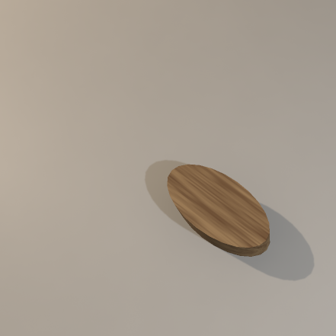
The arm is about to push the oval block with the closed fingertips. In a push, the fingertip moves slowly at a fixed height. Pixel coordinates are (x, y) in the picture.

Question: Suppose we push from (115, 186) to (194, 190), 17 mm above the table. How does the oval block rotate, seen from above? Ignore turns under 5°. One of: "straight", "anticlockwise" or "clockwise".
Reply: clockwise

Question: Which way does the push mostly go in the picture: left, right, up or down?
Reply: right
